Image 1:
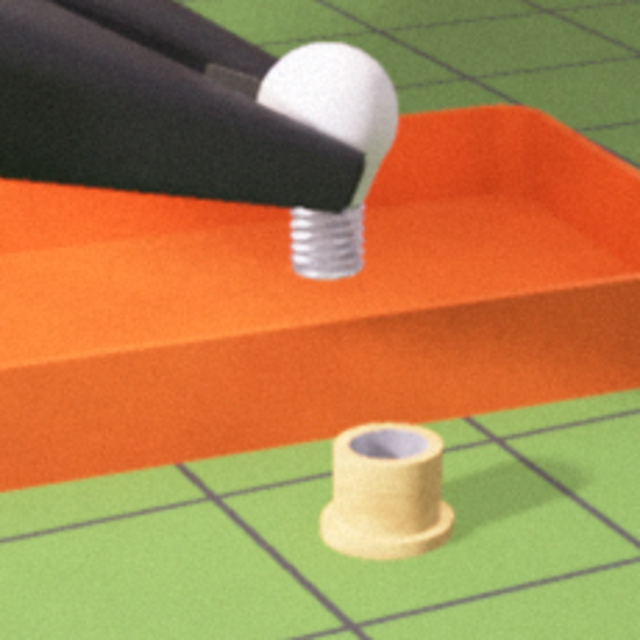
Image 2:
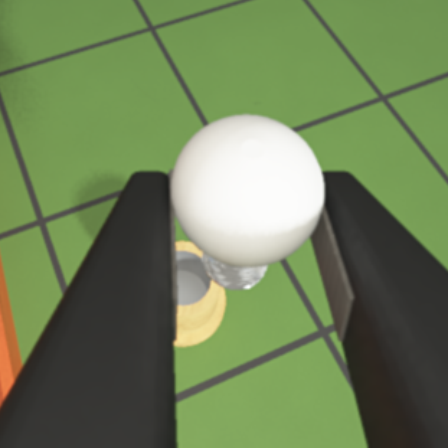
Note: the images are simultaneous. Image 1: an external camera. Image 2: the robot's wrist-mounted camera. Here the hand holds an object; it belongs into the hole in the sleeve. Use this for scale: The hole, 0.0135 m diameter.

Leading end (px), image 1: [327, 269]
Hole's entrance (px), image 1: [388, 444]
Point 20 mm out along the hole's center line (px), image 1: [389, 332]
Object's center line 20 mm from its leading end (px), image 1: [327, 149]
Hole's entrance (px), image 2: [182, 277]
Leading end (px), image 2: [234, 260]
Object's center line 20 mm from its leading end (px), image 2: [243, 208]
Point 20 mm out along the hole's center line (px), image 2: [185, 240]
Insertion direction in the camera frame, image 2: [0.00, 0.60, 0.80]
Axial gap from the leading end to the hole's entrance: 34.1 mm
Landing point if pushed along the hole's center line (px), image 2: [219, 323]
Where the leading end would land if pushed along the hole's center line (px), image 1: [326, 465]
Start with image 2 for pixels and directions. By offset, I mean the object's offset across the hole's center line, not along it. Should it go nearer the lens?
No
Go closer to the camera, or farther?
Farther.
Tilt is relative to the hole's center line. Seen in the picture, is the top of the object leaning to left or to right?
left
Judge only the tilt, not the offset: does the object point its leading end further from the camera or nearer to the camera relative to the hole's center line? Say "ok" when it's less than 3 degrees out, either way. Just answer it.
ok
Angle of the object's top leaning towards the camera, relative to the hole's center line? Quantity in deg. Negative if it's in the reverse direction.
0.3
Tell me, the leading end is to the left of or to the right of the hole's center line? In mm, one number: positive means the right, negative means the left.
9.9
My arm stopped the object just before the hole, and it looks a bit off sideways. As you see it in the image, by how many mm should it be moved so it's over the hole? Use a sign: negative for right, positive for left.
+9.9 mm
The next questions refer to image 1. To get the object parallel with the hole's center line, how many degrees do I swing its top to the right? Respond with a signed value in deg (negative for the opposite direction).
0.1
